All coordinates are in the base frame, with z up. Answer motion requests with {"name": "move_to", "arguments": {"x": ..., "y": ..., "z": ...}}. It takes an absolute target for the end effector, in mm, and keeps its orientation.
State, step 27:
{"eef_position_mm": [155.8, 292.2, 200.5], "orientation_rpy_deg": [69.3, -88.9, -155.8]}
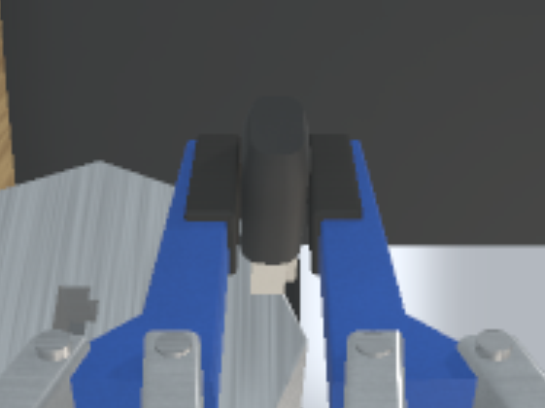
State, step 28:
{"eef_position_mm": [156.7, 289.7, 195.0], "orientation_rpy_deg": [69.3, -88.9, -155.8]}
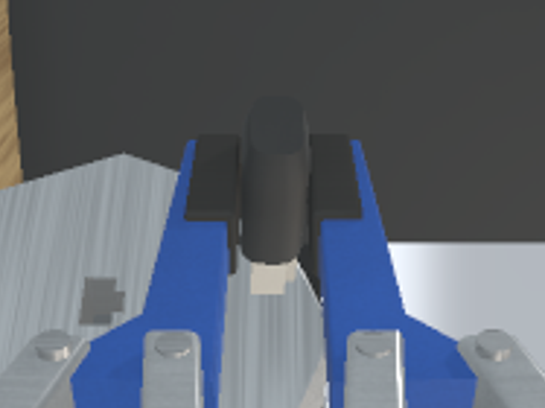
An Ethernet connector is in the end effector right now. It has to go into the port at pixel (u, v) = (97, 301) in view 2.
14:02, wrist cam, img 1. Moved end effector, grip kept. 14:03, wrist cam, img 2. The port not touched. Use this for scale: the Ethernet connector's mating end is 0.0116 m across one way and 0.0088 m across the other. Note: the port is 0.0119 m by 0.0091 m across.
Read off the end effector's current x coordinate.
156.7

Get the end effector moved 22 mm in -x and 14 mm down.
{"name": "move_to", "arguments": {"x": 134.7, "y": 289.7, "z": 181.0}}
